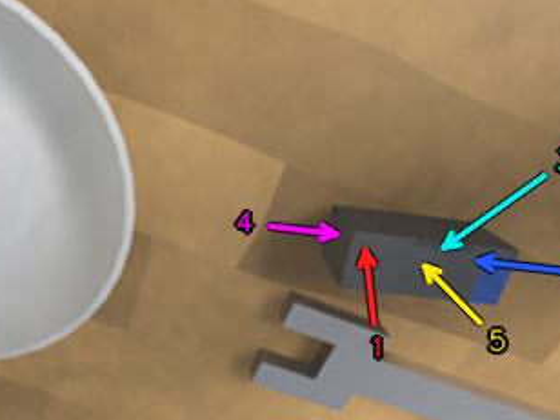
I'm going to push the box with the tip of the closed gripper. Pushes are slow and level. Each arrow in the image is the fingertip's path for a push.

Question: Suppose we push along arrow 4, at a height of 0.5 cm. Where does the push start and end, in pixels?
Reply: From [270, 226] to [336, 234]

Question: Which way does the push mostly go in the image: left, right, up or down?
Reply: right

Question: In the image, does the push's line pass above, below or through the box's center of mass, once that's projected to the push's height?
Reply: Through it

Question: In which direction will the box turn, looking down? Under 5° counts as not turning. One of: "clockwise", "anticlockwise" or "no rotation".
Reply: no rotation
